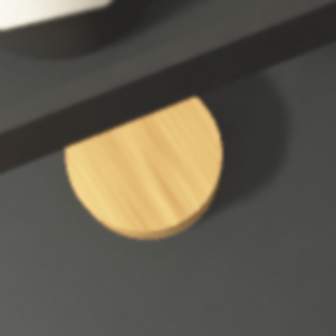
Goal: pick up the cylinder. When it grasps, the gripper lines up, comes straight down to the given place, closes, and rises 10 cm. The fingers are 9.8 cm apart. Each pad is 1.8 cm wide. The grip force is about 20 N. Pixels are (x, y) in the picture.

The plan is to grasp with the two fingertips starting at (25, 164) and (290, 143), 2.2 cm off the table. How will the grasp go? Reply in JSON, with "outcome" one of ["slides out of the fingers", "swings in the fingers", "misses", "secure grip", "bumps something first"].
{"outcome": "secure grip"}
